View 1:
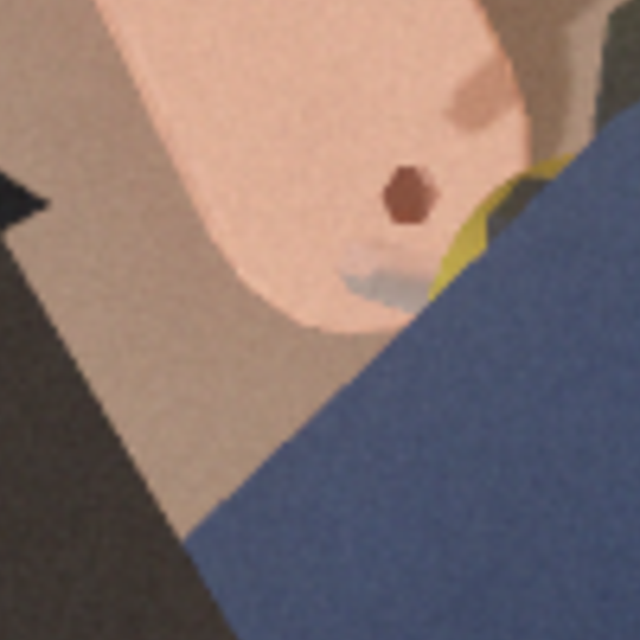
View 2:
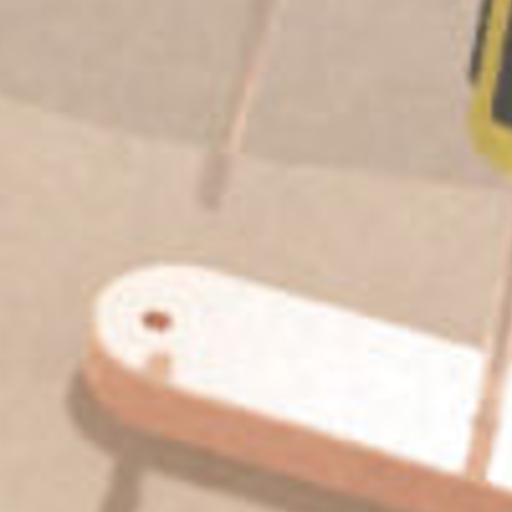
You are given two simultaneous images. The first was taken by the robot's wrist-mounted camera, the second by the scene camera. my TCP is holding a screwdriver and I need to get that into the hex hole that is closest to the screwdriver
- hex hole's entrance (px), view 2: (157, 320)
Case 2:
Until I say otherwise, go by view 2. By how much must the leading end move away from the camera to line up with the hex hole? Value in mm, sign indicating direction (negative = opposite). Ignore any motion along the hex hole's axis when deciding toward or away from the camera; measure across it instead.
-6.9
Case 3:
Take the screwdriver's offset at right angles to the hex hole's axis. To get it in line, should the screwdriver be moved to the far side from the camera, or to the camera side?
To the camera side, 6.9 mm.
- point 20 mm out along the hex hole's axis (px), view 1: (489, 246)
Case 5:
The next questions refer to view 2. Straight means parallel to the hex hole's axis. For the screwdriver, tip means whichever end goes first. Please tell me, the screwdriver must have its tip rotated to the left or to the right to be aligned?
To the right.
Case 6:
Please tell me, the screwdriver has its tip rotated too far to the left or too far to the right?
Too far to the left.
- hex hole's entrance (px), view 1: (410, 194)
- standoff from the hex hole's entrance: 15.4 mm
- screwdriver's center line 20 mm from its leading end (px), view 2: (240, 90)
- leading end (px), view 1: (362, 265)
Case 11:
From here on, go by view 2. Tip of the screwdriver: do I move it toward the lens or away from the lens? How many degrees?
Toward the lens, 3.7°
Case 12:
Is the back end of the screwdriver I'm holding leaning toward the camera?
Yes.
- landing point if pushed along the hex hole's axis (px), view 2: (193, 292)
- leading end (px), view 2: (206, 202)
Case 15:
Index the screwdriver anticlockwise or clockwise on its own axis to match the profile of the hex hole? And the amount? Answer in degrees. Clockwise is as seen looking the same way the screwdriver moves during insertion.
Hard to tell from this view: somewhere between 29.0° clockwise and 2.0° anticlockwise. I'd look again from closer, or from another side.
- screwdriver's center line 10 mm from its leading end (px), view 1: (398, 276)
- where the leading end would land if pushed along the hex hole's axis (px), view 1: (309, 223)
